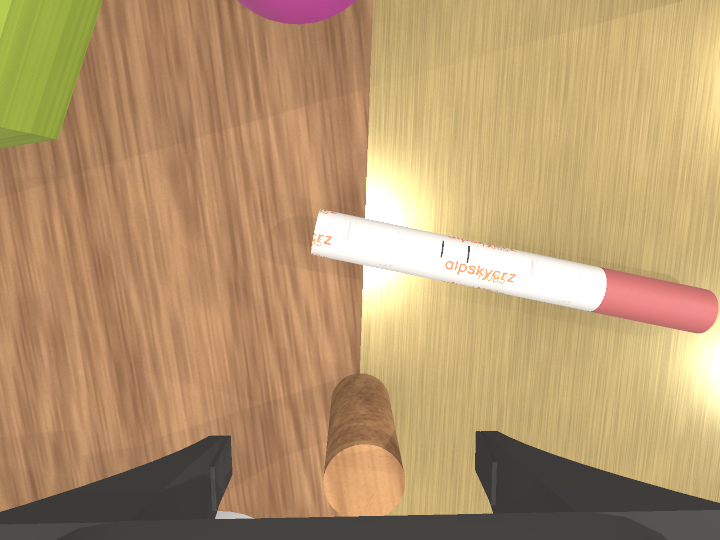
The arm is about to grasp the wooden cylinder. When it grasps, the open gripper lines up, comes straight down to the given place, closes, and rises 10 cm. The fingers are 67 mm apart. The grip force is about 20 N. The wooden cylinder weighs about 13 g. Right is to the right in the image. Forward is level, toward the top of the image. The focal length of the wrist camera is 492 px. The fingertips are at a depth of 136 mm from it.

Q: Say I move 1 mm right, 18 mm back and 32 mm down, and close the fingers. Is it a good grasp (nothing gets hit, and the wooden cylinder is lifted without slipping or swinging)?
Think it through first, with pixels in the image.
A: Open fingertips: [260, 457] and [453, 453]
Their height above the table: 18 mm
Way in: clear.
The fingers overlap it by 37 mm from their tips.
Width at the pads: 19 mm
Once gripped, the pads press on it head-on.
Weight: about 13 g
Center of mass: [361, 435], 9 mm horizontally from the middle of where it's gripped
The pads can hold that.
Answer: Yes
